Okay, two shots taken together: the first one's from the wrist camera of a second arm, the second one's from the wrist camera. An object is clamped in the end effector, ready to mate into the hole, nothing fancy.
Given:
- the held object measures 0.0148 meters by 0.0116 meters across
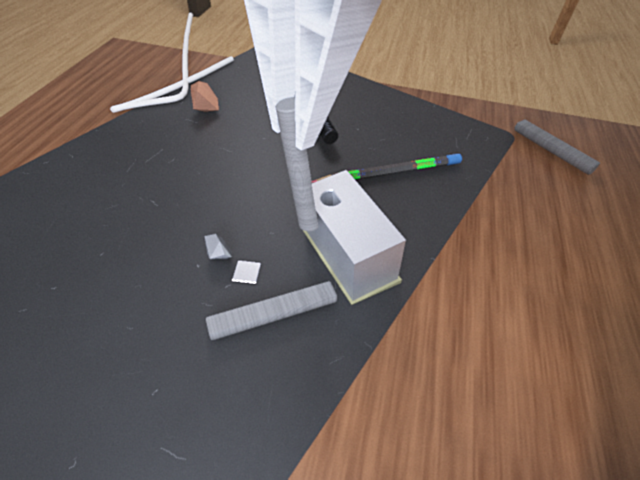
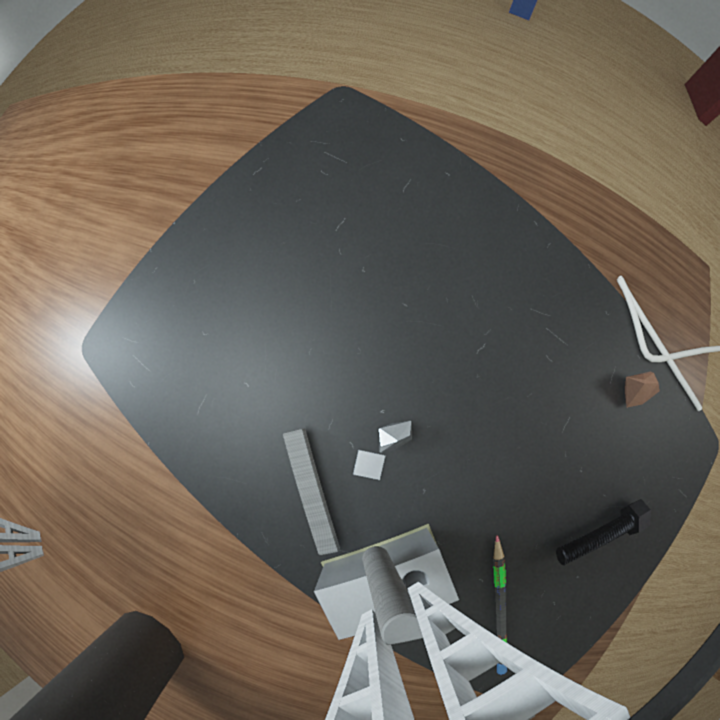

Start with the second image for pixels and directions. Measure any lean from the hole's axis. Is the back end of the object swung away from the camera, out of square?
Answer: No

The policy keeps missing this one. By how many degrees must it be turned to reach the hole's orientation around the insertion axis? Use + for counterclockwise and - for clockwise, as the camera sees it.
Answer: 13°

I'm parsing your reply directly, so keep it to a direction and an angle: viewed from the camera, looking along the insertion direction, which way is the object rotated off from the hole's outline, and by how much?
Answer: clockwise 13°

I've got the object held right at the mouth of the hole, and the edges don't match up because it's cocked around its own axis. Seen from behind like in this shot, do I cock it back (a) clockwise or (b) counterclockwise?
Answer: b

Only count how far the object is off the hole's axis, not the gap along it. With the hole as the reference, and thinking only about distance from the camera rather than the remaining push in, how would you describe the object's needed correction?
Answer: Further from the camera

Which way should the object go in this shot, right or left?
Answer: It should go right.

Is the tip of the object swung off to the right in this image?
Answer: No.

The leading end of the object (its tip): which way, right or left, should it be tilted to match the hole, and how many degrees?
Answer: Right, 6°
